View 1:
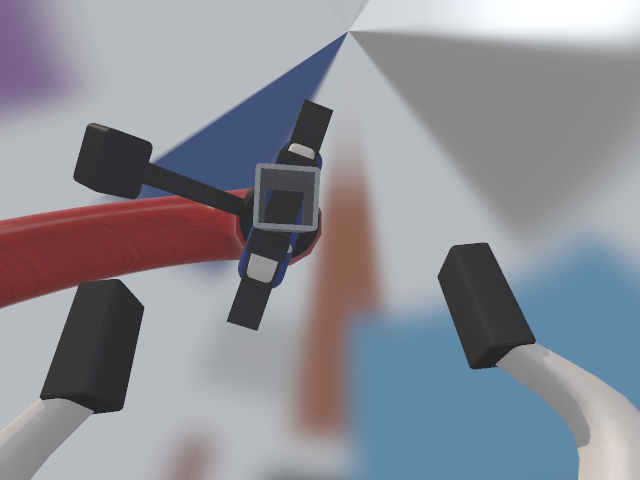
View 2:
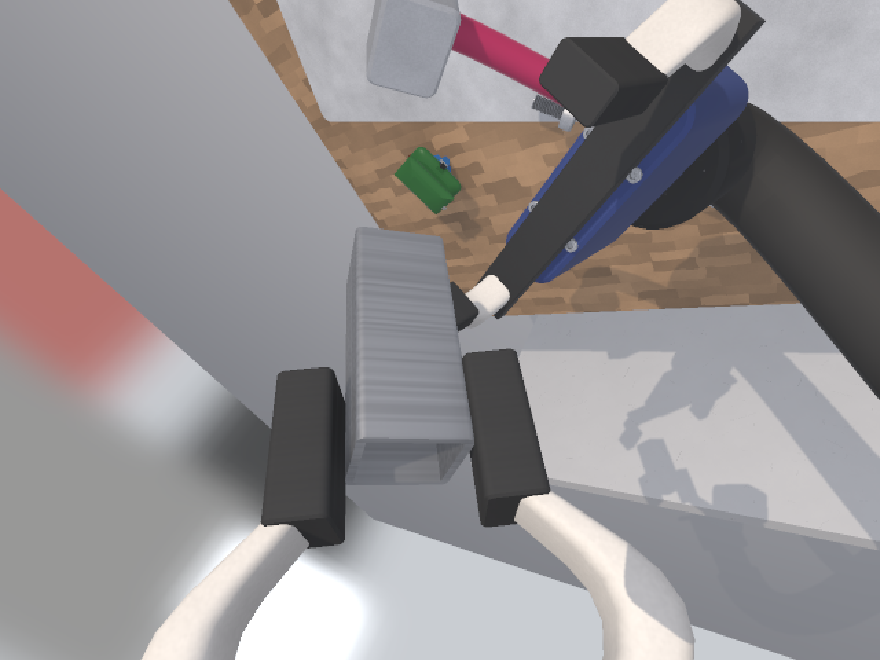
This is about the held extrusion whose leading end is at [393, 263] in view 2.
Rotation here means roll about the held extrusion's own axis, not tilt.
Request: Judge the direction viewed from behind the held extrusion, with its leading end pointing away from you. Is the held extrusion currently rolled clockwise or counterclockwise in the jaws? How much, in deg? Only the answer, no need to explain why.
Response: clockwise, 16°

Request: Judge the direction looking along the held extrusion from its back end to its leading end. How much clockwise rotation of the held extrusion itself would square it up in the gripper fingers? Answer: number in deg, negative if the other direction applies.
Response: -16

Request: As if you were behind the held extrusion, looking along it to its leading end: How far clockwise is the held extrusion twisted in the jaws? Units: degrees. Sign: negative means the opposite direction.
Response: 16

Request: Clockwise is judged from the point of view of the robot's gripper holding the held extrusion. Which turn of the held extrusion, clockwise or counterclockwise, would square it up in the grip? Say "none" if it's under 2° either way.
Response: counterclockwise

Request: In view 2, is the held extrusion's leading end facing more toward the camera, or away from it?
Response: away
